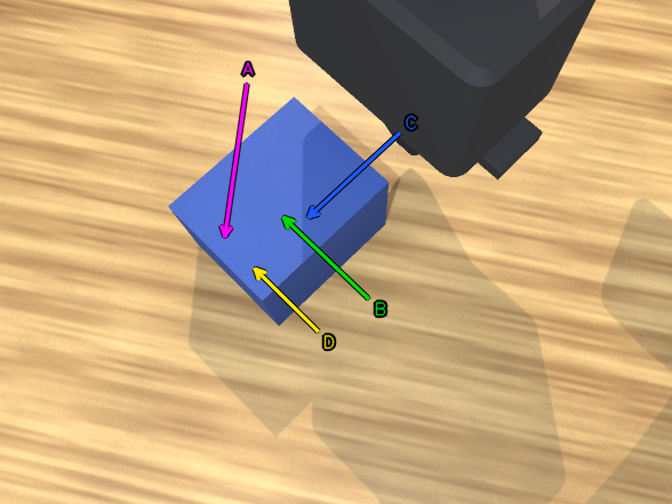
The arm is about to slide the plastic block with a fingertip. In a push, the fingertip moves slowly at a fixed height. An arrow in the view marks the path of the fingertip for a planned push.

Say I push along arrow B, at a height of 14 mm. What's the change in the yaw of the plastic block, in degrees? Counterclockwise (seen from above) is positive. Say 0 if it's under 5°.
0
